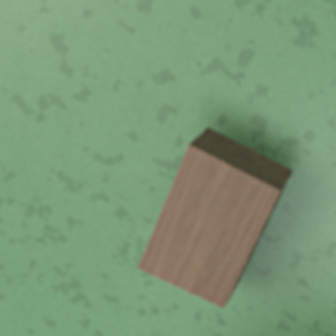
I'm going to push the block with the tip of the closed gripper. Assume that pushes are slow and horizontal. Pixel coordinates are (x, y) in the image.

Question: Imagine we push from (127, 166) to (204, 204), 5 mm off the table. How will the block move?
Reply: It slides along with almost no turn.
